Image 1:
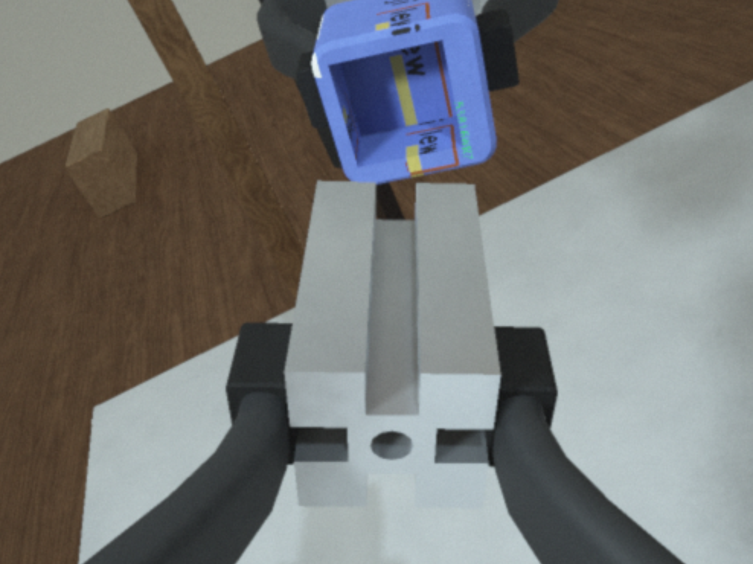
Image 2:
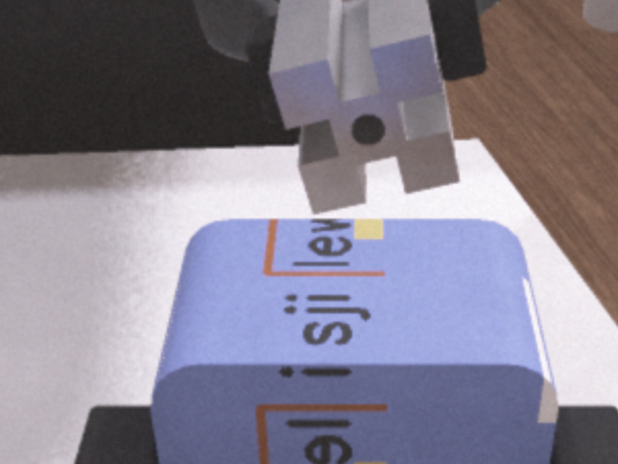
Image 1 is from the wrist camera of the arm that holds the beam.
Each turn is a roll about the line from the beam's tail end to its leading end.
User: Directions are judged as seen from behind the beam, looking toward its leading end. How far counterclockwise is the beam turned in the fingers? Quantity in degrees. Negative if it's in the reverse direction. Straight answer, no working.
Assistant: 0.0
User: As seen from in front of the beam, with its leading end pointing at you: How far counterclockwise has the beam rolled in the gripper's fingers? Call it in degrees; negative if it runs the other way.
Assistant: 0.0
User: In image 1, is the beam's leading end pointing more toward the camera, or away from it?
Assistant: Away
